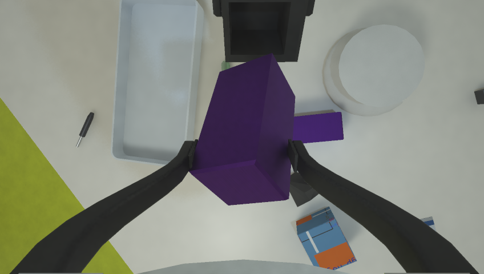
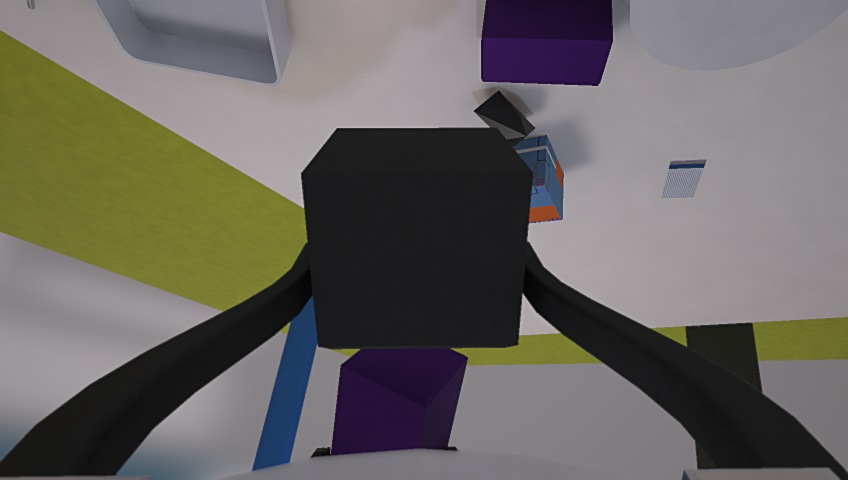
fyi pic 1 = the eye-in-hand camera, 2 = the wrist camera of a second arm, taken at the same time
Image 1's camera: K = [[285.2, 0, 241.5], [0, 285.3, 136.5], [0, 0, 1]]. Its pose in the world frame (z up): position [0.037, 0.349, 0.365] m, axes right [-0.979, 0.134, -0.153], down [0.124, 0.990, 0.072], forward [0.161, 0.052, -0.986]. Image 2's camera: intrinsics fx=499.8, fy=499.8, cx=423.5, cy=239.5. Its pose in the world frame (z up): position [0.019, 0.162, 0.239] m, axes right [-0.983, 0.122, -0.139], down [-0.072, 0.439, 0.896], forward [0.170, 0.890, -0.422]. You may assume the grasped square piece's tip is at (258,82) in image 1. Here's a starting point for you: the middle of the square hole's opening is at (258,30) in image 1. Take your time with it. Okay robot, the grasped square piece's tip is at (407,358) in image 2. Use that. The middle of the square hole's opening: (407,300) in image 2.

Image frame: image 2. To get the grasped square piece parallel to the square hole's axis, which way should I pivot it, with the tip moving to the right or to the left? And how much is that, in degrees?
Left, 9 degrees

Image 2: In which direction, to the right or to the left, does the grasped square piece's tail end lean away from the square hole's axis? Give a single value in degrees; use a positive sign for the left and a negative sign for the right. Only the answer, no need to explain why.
+9

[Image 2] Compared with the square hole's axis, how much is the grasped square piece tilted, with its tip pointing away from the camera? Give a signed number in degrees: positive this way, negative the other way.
-1

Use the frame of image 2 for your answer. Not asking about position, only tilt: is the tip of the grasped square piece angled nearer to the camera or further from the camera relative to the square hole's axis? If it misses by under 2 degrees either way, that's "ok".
ok

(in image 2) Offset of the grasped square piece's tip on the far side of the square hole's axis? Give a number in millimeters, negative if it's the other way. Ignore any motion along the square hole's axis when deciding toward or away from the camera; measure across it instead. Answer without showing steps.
+13.8

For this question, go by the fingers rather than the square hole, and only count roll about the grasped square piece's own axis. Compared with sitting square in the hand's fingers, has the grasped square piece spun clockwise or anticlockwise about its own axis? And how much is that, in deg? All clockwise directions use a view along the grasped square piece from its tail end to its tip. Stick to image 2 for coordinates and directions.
Anticlockwise, 29 degrees

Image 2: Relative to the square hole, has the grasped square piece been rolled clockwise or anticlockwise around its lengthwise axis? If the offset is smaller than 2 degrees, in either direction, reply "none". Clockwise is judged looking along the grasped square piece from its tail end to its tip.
Anticlockwise
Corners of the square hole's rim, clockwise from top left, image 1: (228,2), (291,2), (284,54), (230,54)
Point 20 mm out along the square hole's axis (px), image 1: (259,51)
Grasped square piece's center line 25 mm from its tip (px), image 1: (252,115)
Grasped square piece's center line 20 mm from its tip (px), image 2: (399,404)
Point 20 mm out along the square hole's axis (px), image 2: (408,358)
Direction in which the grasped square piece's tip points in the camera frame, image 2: [0.15, -0.91, -0.39]
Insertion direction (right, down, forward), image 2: [0.00, -0.92, -0.39]
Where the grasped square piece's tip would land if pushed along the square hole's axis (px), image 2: (406,278)
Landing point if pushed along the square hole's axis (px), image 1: (256,50)
